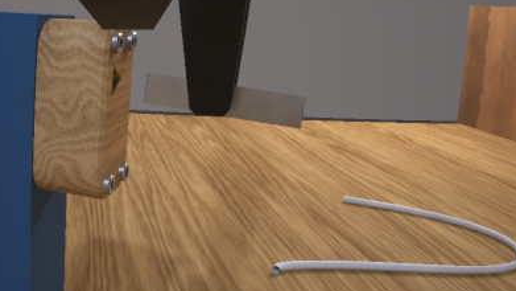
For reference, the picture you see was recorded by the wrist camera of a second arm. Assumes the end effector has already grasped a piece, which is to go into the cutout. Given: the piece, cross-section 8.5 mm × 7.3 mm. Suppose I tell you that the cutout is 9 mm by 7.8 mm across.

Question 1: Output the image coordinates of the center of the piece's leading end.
(148, 86)
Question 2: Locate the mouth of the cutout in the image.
(115, 81)
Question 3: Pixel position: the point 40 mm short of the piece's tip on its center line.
(293, 109)
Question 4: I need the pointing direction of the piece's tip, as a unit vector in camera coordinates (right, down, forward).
[-0.95, -0.15, 0.28]
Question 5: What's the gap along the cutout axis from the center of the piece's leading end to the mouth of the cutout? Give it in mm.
9 mm
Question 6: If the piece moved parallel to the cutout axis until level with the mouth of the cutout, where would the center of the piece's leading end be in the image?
(115, 83)
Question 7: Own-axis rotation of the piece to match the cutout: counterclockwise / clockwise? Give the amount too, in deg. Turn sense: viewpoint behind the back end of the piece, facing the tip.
0.0°
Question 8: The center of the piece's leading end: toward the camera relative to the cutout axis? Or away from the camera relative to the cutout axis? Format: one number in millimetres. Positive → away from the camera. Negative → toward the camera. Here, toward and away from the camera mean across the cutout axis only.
0
